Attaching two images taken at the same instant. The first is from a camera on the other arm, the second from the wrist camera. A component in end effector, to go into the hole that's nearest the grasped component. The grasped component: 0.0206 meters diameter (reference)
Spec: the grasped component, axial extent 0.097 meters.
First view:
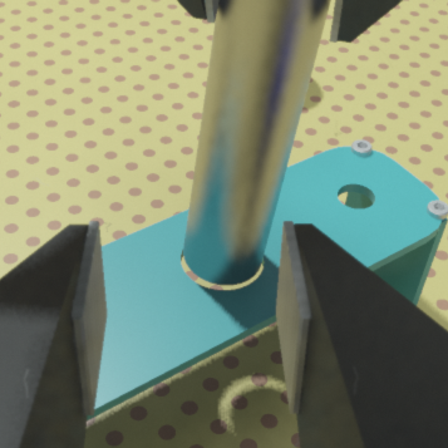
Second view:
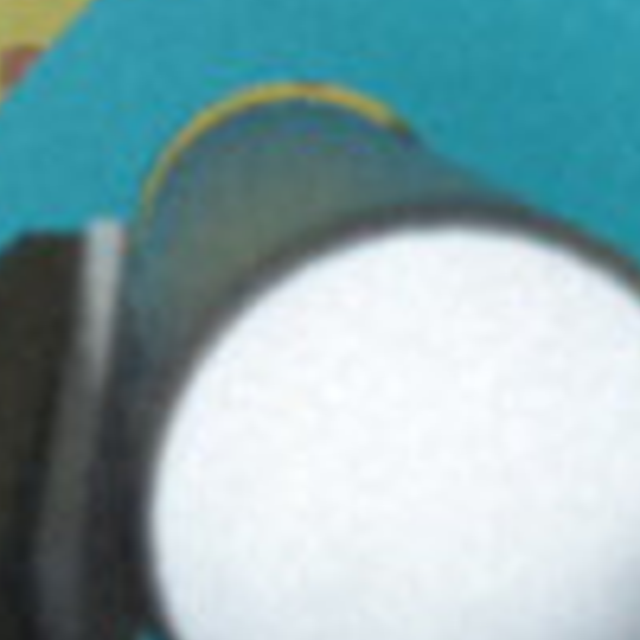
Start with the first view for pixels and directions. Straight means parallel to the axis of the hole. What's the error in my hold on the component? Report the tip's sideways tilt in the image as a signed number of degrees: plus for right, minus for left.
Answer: -5°
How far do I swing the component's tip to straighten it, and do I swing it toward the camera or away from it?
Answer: 3°, toward the camera
